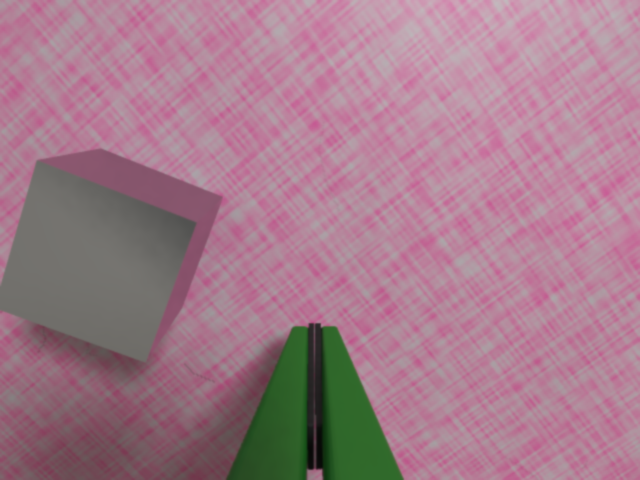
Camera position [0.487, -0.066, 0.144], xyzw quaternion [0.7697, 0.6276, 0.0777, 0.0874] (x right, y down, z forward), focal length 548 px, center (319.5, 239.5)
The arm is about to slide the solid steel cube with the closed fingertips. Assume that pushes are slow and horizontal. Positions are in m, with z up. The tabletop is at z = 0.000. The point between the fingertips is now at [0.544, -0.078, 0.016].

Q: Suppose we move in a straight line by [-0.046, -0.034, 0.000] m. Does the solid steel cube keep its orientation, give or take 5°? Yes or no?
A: No

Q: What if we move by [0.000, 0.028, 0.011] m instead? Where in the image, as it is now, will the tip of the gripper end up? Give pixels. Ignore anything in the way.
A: [433, 341]

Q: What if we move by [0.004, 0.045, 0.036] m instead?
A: [551, 398]

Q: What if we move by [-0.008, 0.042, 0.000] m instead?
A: [475, 283]

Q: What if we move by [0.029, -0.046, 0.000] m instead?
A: [167, 473]

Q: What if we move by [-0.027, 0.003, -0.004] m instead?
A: [305, 235]
